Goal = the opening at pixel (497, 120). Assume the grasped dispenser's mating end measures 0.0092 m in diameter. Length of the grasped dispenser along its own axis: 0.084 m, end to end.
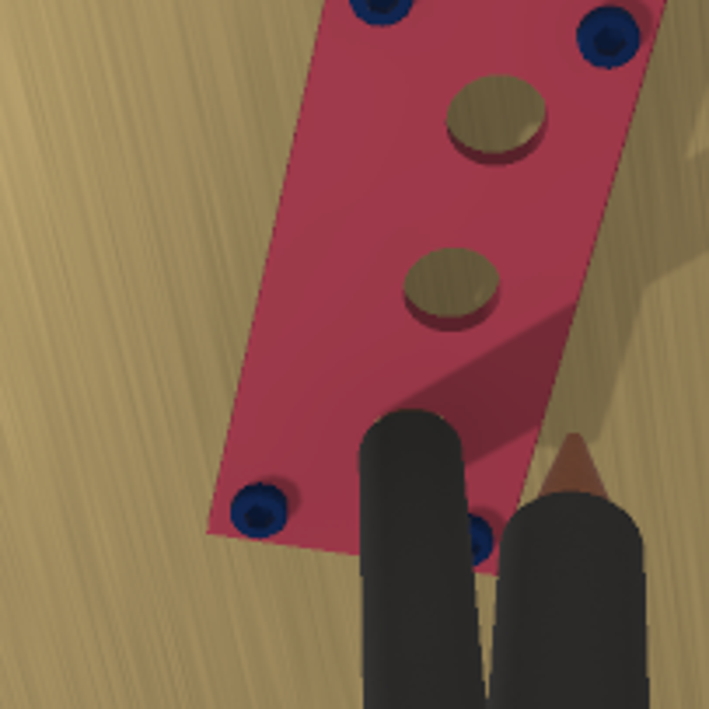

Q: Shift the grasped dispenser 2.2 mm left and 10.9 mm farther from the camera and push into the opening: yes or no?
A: No. That move goes the wrong way. Tilt the grasped dispenser's tail end 7° right and 3° farther from the camera, pivoting on its leading end. Shift the grasped dispenser 2.2 mm left and 10.9 mm closer to the camera. Then push it straight in.

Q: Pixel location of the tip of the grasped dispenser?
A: (574, 440)

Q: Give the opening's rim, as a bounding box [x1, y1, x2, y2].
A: [446, 74, 548, 166]

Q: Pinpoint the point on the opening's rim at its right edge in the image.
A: (547, 112)

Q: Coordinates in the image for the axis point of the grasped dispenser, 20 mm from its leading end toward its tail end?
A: (571, 579)

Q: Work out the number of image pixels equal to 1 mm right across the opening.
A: 9.0

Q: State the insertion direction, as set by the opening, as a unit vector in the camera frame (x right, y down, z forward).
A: [-0.07, -0.39, 0.92]

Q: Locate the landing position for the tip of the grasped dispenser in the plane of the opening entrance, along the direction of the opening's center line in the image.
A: (530, 202)
